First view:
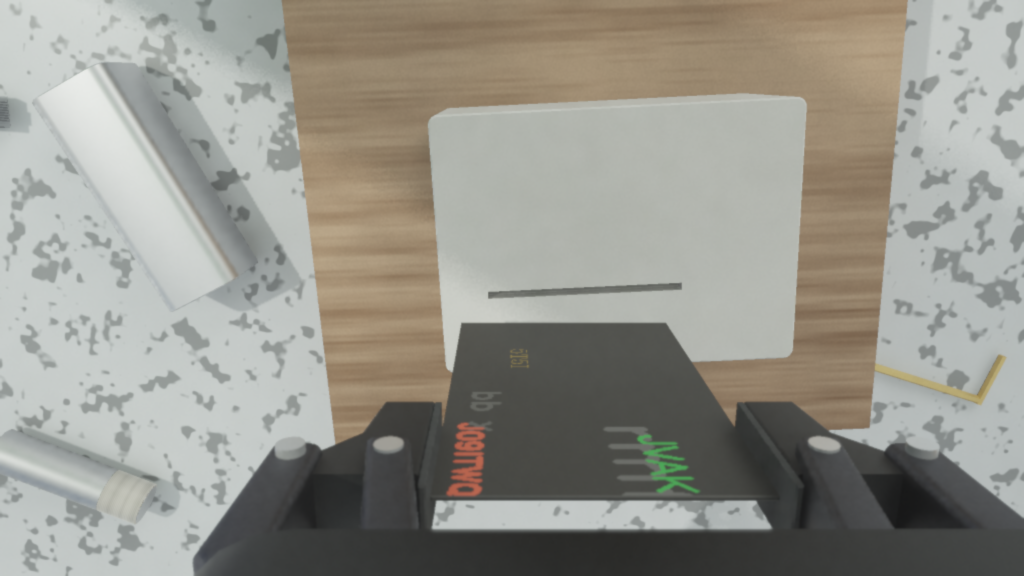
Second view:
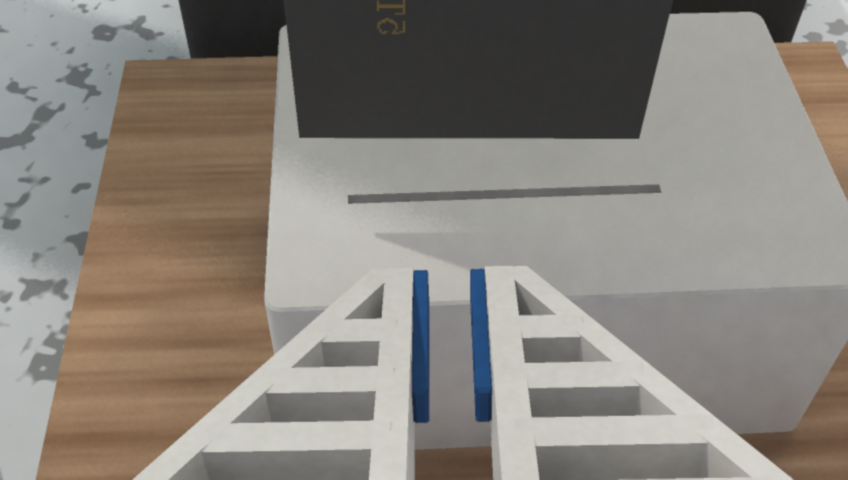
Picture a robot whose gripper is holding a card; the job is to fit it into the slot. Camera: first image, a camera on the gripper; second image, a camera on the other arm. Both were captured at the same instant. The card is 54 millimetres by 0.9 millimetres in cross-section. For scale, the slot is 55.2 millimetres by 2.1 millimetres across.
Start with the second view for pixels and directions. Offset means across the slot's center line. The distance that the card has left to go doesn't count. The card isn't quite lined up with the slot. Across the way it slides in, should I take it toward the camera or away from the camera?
away
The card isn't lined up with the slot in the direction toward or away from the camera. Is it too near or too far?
Too near
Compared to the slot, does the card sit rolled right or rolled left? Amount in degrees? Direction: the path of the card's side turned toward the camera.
Left, 3°
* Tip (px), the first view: x=563, y=324
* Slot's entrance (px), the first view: x=584, y=290
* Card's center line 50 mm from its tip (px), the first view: x=582, y=402
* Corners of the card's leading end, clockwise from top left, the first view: x=466, y=322, x=660, y=322, x=660, y=325, x=466, y=325
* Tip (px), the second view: x=469, y=137
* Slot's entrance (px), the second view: x=505, y=193
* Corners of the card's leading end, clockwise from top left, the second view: x=308, y=135, x=629, y=135, x=630, y=139, x=308, y=139
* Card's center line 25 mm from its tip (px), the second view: x=478, y=6
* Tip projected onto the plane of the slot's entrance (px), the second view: x=464, y=211
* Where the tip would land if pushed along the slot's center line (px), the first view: x=558, y=304
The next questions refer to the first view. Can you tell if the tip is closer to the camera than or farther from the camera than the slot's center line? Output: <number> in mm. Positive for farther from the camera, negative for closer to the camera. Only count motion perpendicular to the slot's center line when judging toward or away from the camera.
2
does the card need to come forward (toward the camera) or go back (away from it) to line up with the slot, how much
forward, 2 mm
